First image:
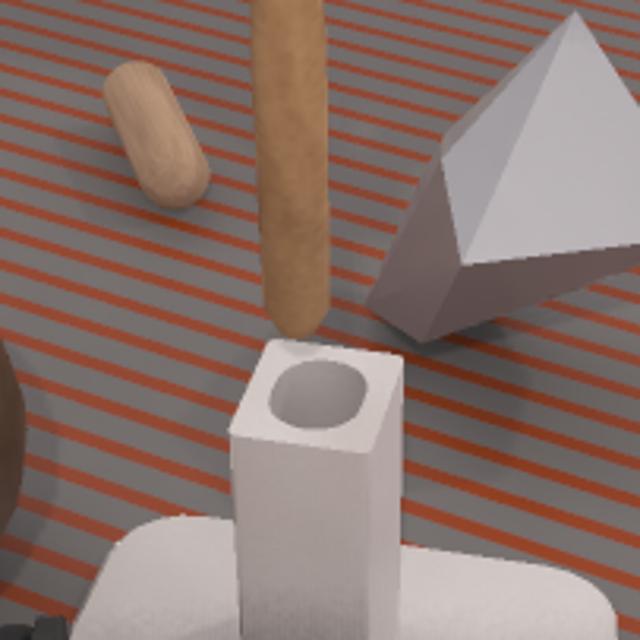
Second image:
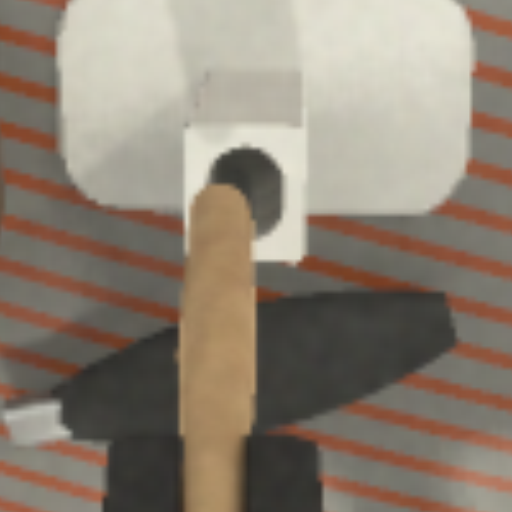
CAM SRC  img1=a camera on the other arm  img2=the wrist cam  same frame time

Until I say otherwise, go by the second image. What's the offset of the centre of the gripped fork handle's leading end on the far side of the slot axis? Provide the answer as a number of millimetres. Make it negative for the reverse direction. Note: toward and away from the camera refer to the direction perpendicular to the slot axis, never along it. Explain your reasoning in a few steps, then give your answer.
The second image: leading end at (222, 204), slot at (245, 194)
The first image: leading end at (297, 320), slot at (318, 394)
Let g be the gap along the axis, d the offset away from the second image's camera, and s the offset to the right in the second image
s ≈ -2.7 mm
In the second image it looks 1.7 mm out along the axis: 0.28 g + 0.96 d + 0.03 s = 1.7
In the first image it looks 8.1 mm out along the axis: 0.81 g - 0.54 d - 0.23 s = 8.1
Solving: g = 8.8 mm, d = -0.7 mm
Answer: -0.7

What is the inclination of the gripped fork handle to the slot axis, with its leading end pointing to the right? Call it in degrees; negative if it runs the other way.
-4

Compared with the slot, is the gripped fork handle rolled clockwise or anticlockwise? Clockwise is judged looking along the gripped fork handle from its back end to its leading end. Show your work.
Across its leading end, its midline runs from (205, 208) to (239, 201)
Matched to the slot, that would run from (205, 204) to (239, 204)
So it's rolled about 14° anticlockwise
Answer: Anticlockwise

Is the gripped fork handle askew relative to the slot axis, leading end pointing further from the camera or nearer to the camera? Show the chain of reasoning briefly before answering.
Leading end at (222, 204)
50 mm back along its center line: (214, 448)
If it were straight, that would be at (190, 366)
The difference has a component of 81.7 px further from the camera
At about 9.77 px/mm, that's 81.7 / 9.77 = 8.4 mm
Its back end leans asin(8.4 / 50) = 10° that way, so its leading end points nearer to the camera
Answer: Nearer

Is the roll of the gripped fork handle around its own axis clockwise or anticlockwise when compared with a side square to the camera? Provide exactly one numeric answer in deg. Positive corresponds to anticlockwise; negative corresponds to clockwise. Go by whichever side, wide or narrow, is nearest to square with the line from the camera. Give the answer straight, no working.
16
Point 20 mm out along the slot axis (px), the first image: (315, 241)
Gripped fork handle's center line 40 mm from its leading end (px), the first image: (287, 15)
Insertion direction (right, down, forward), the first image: [-0.03, 0.76, 0.65]
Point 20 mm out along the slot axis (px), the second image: (238, 241)
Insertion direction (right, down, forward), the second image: [0.06, -0.21, 0.98]
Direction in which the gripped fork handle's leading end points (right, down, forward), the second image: [0.02, -0.38, 0.93]
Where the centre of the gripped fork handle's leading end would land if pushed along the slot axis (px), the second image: (226, 185)
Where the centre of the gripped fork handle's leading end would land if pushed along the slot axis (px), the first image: (298, 385)

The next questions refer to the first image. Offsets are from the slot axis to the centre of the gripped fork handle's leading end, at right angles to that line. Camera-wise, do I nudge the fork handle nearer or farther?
nearer

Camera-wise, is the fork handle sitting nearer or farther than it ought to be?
farther

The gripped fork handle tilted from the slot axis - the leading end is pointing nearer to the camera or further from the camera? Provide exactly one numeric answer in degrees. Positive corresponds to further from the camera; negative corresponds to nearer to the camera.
10
